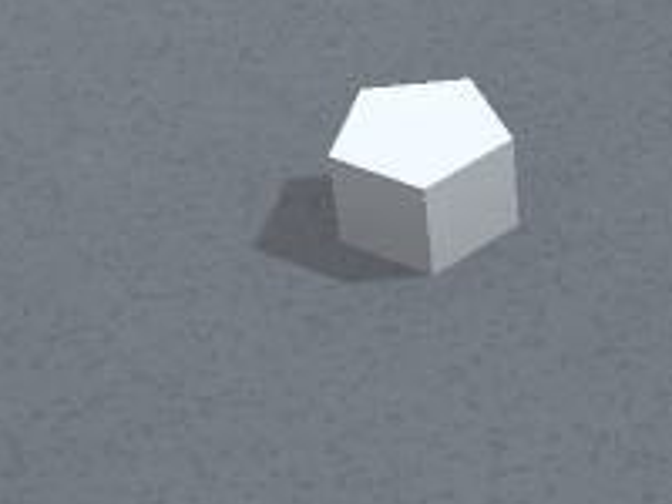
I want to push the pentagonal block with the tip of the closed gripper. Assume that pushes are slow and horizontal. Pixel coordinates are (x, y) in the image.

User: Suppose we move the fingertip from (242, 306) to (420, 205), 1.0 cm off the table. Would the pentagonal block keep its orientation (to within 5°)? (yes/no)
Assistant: no
